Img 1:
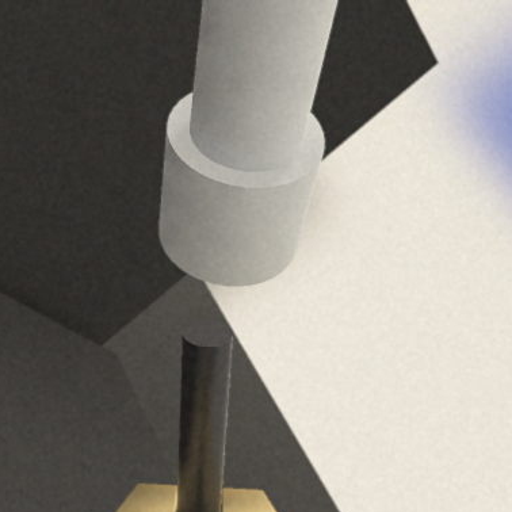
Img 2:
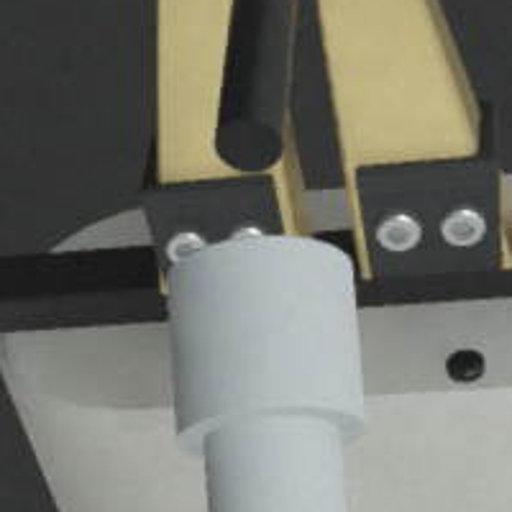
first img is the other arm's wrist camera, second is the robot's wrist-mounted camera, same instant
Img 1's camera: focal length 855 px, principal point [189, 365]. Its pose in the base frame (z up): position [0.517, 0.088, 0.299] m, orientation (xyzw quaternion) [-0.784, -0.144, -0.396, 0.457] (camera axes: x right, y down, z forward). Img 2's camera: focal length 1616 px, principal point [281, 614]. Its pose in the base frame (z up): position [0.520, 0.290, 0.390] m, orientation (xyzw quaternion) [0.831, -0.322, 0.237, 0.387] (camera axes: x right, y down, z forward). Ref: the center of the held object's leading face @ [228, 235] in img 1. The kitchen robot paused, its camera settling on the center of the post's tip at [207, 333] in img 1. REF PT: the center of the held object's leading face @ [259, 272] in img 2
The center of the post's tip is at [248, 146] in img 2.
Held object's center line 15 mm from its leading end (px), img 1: [244, 140]
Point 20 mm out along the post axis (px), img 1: [214, 195]
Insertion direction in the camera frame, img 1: [-0.03, 0.84, 0.54]
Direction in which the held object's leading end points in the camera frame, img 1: [-0.09, 0.58, 0.81]
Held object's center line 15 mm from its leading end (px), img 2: [270, 425]
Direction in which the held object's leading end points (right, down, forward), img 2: [-0.07, -0.98, 0.18]
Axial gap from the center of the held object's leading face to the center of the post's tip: 15 mm
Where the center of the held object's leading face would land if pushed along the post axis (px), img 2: [270, 155]
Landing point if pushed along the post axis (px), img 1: [221, 339]
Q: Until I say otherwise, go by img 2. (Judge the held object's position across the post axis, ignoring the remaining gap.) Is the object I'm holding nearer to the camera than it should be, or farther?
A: It's farther than it should be.
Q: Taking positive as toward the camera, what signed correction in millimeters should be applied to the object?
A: +1 mm
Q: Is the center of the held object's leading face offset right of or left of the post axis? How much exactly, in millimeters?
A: 2 mm right
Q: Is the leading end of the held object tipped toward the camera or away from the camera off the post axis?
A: Toward
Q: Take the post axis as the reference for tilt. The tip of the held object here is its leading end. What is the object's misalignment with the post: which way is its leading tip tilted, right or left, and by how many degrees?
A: Left, 10 degrees
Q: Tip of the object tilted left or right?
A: Left
